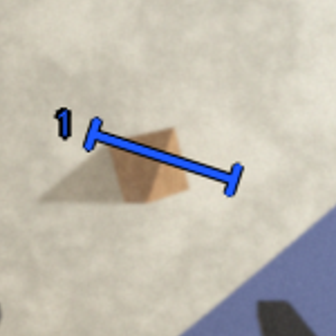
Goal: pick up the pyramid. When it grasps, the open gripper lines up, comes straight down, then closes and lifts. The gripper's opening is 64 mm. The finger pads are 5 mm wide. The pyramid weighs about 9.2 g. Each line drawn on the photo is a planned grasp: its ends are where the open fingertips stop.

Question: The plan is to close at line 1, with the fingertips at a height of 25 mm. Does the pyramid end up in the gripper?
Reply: No
